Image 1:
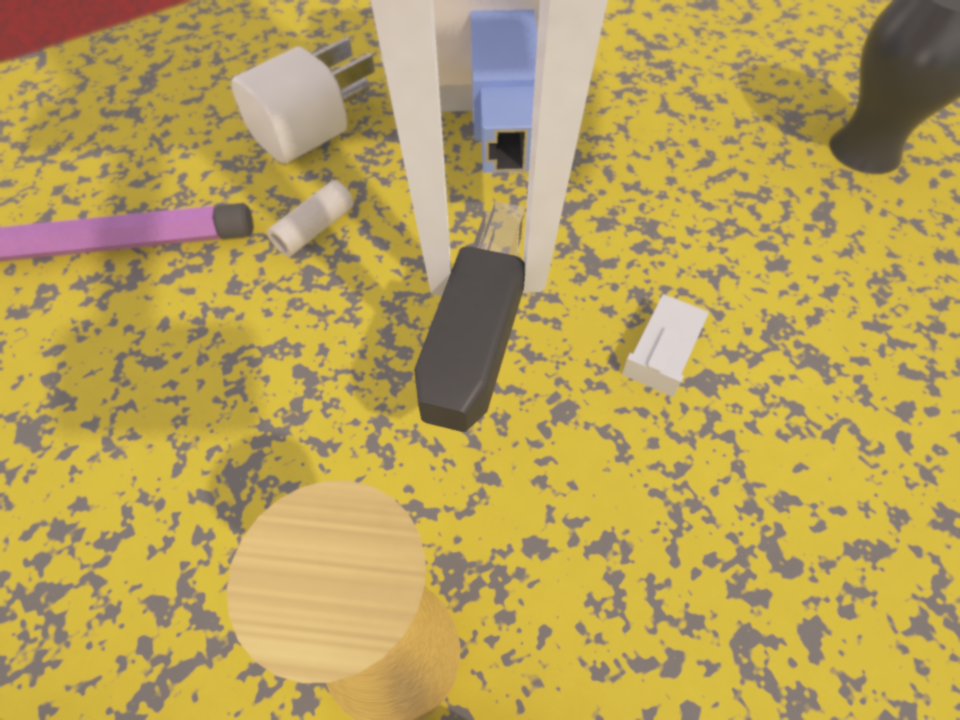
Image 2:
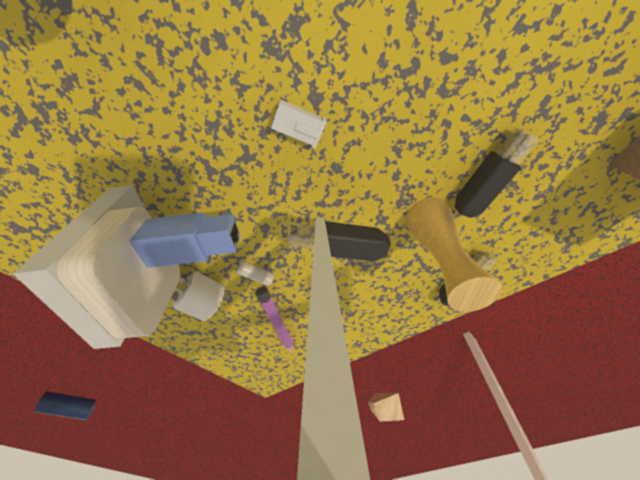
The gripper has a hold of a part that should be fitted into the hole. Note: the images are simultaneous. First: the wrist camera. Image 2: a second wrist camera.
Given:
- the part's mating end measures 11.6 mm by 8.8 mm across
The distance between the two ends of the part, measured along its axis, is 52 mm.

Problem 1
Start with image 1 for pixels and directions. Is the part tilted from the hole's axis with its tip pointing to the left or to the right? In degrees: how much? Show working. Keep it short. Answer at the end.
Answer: Tip at (508, 221)
50 mm back along its center line: (446, 407)
If it were straight, that would be at (522, 414)
The difference has a component of 75.6 px to the left
At about 5.22 px/mm, that's 75.6 / 5.22 = 14.5 mm
Its tail end leans asin(14.5 / 50) = 17° that way, so its tip points to the right
=> 17° right

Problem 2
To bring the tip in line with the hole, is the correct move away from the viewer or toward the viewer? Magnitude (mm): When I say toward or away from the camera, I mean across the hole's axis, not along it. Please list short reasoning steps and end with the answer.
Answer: Image 1: tip at (508, 221), hole at (510, 150)
Image 2: tip at (289, 234), hole at (234, 232)
Let g be the gap along the axis, d the offset away from image 1's camera, and s the offset to the right in image 1
s ≈ -1.7 mm
In image 1 it looks 15.5 mm out along the axis: 0.65 g + 0.76 d + 0.01 s = 15.5
In image 2 it looks 26.7 mm out along the axis: 0.95 g + 0.25 d - 0.21 s = 26.7
Solving: g = 28.8 mm, d = -4.3 mm
=> 4.3 mm away
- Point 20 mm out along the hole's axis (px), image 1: (514, 206)
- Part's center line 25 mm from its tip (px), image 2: (336, 239)
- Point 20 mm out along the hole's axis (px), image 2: (271, 228)
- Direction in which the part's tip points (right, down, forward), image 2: [-0.99, -0.11, -0.12]
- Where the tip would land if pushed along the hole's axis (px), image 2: (234, 240)
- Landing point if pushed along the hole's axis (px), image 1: (502, 138)
